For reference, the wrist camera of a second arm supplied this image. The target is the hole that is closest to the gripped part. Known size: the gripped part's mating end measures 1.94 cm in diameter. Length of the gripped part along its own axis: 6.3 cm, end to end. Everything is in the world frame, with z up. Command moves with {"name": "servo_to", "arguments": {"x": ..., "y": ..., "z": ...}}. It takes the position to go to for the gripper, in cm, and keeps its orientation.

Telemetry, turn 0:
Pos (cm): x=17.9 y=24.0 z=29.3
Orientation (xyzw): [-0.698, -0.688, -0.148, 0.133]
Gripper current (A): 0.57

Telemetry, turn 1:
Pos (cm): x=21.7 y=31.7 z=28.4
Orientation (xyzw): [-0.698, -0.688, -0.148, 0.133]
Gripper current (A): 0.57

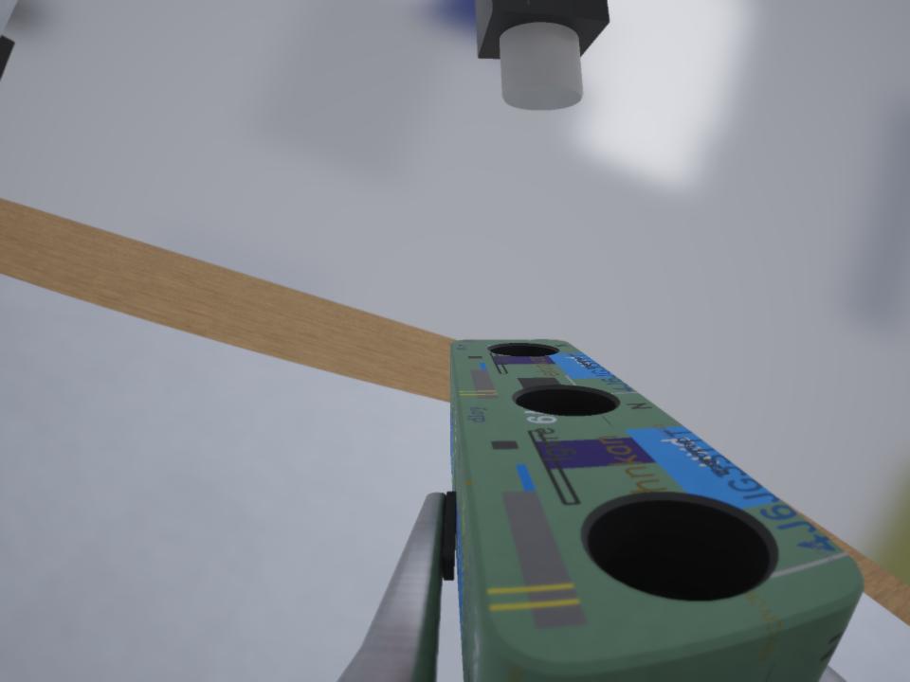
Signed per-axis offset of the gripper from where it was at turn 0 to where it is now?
x=3.8 y=7.7 z=-0.9

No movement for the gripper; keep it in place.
{"name": "servo_to", "arguments": {"x": 21.7, "y": 31.7, "z": 28.4}}
